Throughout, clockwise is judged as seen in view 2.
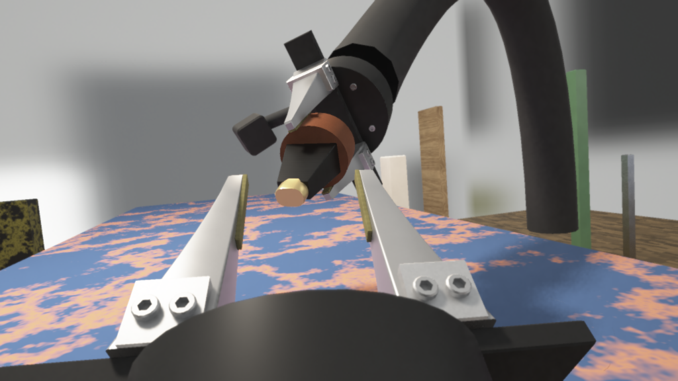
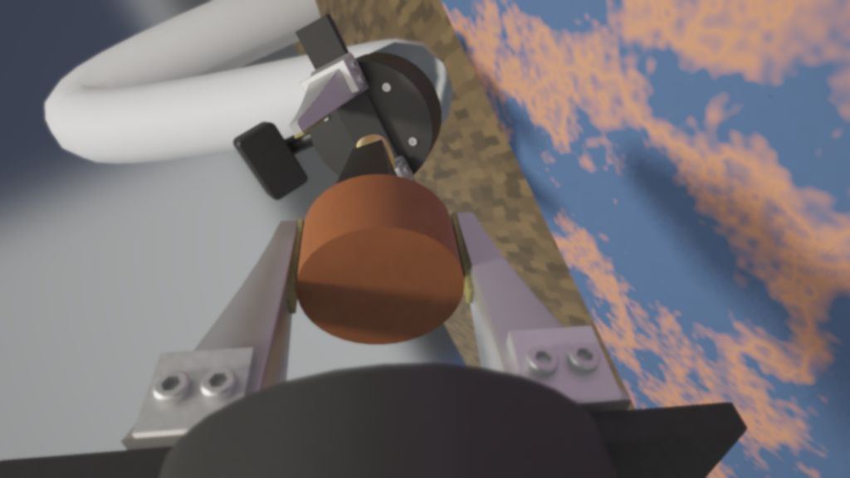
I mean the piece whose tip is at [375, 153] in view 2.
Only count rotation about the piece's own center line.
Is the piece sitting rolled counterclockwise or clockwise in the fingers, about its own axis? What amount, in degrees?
Counterclockwise, 19°
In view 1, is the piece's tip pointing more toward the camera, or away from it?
Toward
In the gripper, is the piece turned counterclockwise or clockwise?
Counterclockwise
